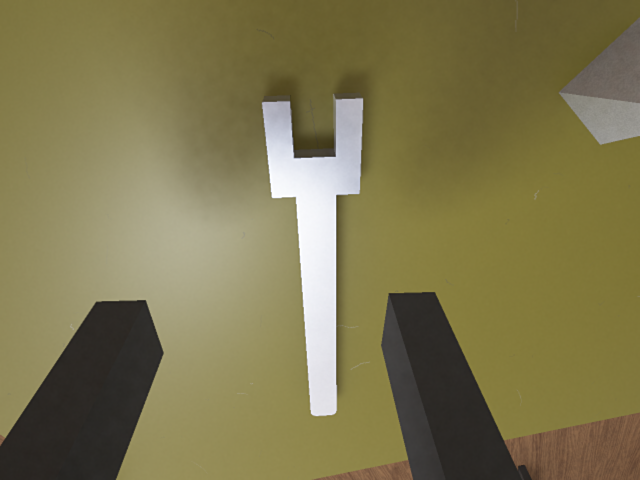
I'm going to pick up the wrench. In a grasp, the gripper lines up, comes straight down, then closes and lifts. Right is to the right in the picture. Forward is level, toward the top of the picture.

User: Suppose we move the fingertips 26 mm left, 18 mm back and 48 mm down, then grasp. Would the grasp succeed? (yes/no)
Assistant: no
